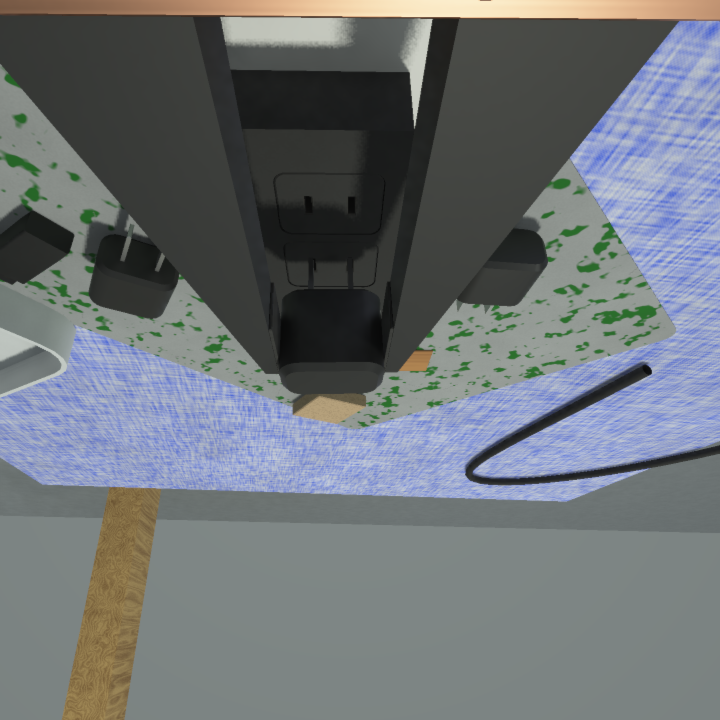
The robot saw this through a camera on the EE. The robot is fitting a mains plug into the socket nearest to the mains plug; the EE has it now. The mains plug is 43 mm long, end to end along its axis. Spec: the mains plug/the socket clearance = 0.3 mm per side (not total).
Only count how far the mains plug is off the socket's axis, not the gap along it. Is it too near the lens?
Yes
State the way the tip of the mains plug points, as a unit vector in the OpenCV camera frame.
[-0.03, -0.90, 0.43]
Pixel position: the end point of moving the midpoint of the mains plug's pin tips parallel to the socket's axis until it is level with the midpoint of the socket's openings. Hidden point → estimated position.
[330, 254]
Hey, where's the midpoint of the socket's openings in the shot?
[331, 265]
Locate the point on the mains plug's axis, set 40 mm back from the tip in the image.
[331, 372]
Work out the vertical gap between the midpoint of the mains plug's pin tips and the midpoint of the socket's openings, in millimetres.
3.2 mm
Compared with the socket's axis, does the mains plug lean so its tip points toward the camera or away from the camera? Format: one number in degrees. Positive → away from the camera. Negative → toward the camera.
-1
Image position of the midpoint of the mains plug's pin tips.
[330, 262]
